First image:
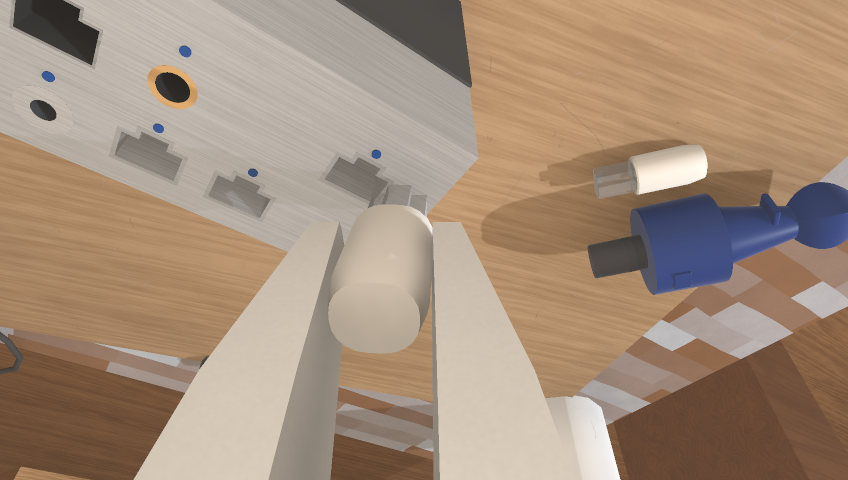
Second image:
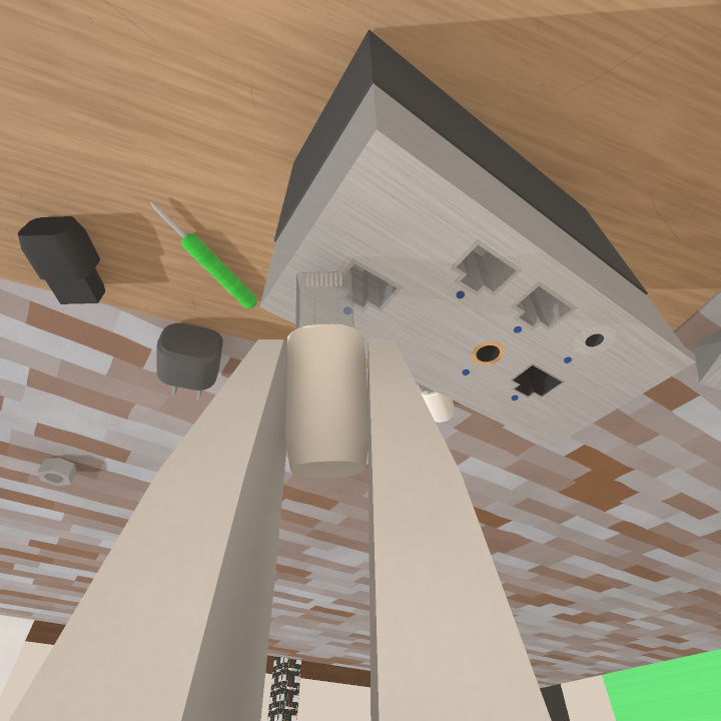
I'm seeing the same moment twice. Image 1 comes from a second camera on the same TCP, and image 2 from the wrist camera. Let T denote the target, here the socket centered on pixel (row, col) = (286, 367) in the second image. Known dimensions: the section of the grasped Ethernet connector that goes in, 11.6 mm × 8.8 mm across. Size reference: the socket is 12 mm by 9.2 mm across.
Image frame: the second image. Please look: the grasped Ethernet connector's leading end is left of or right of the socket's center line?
left
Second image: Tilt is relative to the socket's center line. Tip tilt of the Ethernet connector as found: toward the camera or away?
As found, the tip is tilted 18° toward the camera.
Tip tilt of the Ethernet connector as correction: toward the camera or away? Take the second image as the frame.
As correction, the tip should be tilted 18° away from the camera.
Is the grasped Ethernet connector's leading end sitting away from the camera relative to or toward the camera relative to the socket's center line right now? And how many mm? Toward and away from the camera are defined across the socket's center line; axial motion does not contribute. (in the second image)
toward, 4.0 mm
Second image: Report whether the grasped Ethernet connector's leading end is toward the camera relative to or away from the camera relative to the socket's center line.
toward
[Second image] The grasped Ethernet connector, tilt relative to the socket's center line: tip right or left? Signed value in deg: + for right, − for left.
-4
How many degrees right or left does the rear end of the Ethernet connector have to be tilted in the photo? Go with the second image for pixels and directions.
4° left.
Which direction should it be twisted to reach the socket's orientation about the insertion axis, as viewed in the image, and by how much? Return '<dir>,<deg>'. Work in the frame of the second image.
clockwise,34
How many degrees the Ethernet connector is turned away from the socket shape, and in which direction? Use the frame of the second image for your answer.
34° counterclockwise
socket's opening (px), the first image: (356, 180)
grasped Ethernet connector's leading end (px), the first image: (400, 208)
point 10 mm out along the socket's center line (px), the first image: (352, 211)
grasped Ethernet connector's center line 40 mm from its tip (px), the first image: (375, 313)
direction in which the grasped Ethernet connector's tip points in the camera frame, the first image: [0.05, -0.45, 0.89]
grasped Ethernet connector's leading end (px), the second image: (324, 280)
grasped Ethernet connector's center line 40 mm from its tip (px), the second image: (328, 461)
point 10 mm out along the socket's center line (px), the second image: (368, 313)
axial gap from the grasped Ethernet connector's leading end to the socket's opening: 3.9 mm
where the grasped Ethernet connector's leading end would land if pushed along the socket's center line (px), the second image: (325, 270)
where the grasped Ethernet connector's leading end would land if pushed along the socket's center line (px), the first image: (400, 196)
